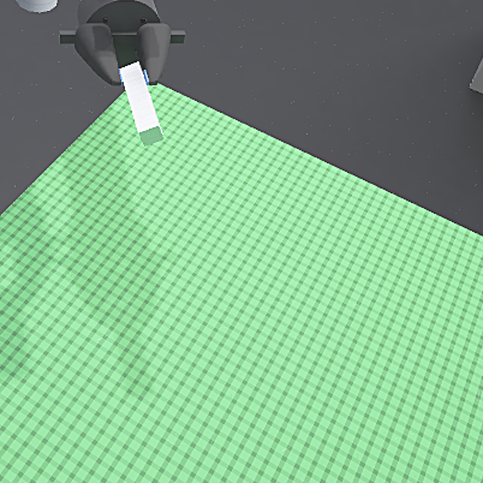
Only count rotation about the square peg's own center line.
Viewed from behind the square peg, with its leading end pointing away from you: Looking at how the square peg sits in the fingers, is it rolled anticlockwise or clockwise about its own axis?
Clockwise
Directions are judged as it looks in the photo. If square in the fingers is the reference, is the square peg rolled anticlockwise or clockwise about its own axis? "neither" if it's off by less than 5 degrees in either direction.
Anticlockwise
